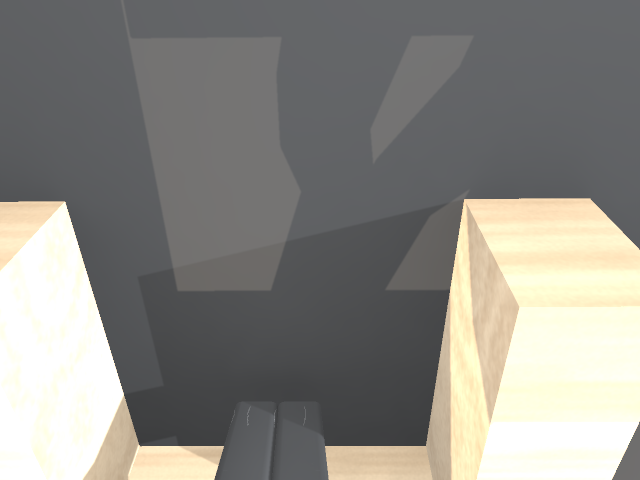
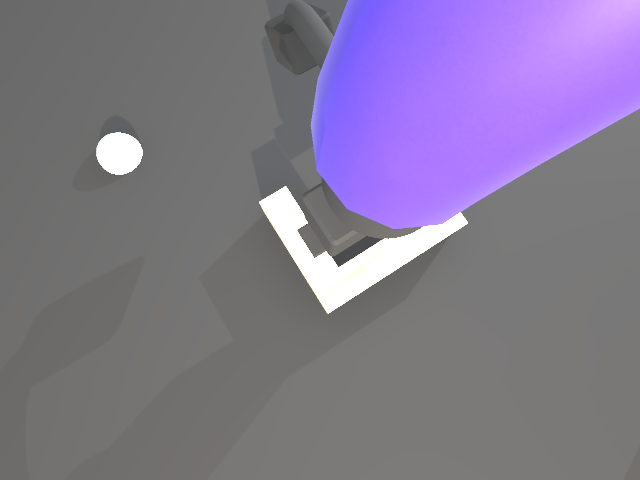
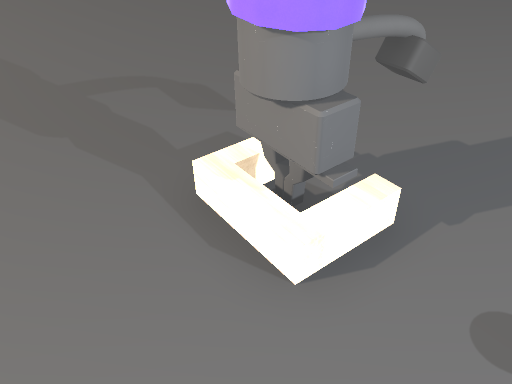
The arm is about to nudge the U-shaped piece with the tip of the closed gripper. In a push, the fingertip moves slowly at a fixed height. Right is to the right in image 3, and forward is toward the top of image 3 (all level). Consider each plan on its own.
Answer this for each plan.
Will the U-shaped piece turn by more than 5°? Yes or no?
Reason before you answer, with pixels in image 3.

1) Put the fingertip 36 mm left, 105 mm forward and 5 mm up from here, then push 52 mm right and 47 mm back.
Center of mass: [280, 196]
Path: [243, 125] to [304, 151]
Looking along the push, its line passes 61 mm left of the center of mass.
Pushing on the left turns it clockwise.
Answer: Yes

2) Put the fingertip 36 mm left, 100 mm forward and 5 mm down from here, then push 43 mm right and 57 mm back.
Center of mass: [280, 196]
Path: [243, 138] to [294, 172]
Looking along the push, its line passes 40 mm left of the center of mass.
Pushing on the left turns it clockwise.
Answer: Yes
